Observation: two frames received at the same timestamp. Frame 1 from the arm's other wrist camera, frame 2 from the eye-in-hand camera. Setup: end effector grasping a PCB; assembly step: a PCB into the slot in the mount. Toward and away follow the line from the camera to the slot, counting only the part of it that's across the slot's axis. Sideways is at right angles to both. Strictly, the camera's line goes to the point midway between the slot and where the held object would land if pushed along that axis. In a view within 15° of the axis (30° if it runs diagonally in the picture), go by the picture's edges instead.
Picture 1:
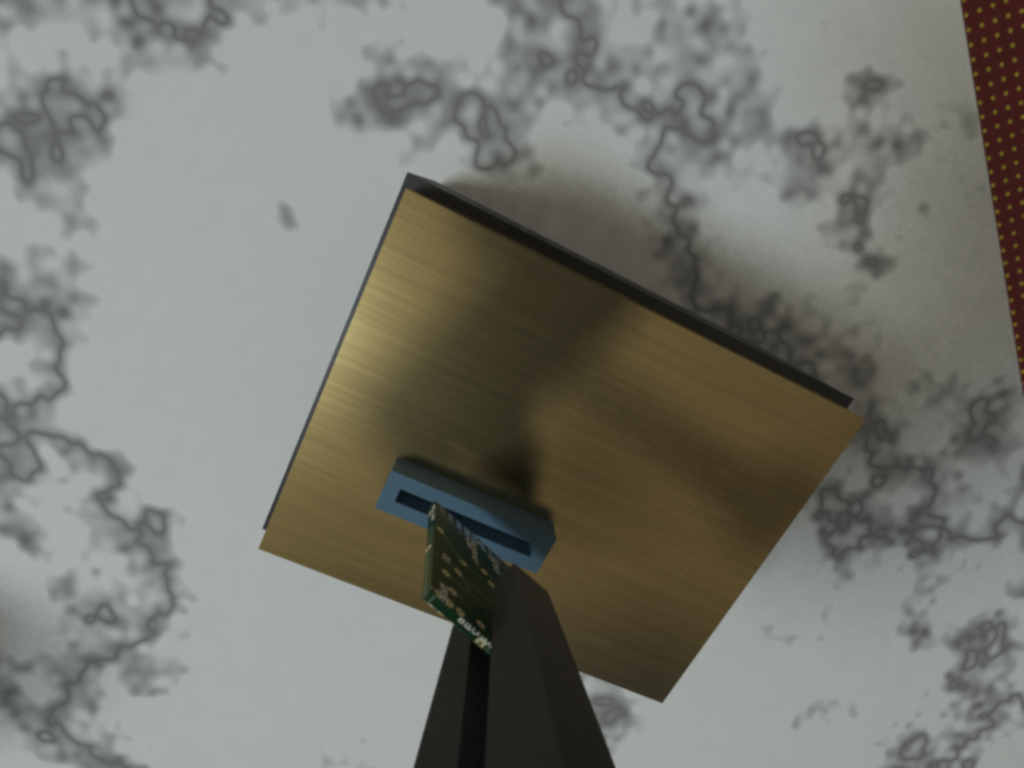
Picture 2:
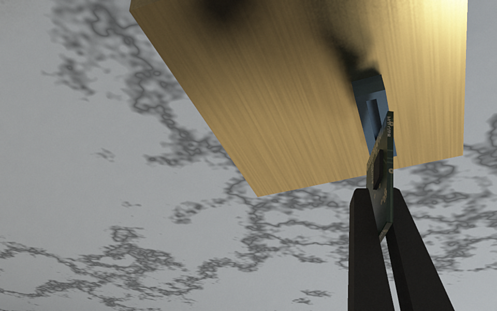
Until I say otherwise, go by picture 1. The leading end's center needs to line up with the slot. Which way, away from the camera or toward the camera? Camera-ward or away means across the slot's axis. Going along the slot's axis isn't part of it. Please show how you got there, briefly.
Picture 1: leading end at [487, 552], slot at [466, 523]
Picture 2: leading end at [379, 139], slot at [377, 129]
Let g be the gap along the axis, d the offset away from picture 1's camera, and s the offset to the right in picture 1
s ≈ 4.3 mm
In picture 1 it looks 4.7 mm out along the axis: 0.52 g + 0.85 d - 0.03 s = 4.7
In picture 2 it looks 3.0 mm out along the axis: 0.81 g - 0.21 d - 0.55 s = 3.0
Solving: g = 7.0 mm, d = 1.4 mm
Answer: Toward
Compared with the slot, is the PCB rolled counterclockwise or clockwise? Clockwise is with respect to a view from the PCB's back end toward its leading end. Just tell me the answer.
Clockwise
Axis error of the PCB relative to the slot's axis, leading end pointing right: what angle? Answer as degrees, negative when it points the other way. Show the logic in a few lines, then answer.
Leading end at [487, 552]
10 mm back along its center line: [491, 577]
If it were straight, that would be at [485, 586]
The difference has a component of 5.0 px right
At about 5.98 px/mm, that's 5.0 / 5.98 = 0.8 mm
Its back end leans asin(0.8 / 10) = 5° that way, so its leading end points left
Answer: -5
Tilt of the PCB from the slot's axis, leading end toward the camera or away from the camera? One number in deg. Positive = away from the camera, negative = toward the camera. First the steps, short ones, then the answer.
If it were straight, the PCB would be seen about 34° from end-on
It's seen about 24° from end-on
Its back end leans 34 - 24 = 10° toward the camera, so its leading end points away from the camera
Answer: 10
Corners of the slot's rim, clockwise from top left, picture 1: [400, 488], [536, 545], [530, 557], [394, 501]
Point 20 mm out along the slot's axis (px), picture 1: [459, 589]
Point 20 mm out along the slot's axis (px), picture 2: [390, 183]
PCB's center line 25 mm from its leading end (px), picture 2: [377, 215]
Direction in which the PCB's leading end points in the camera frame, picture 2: [0.16, -0.84, 0.52]
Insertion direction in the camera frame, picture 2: [-0.03, -0.82, 0.58]
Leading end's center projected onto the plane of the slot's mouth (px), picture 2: [374, 120]
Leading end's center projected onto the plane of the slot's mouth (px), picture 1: [488, 531]
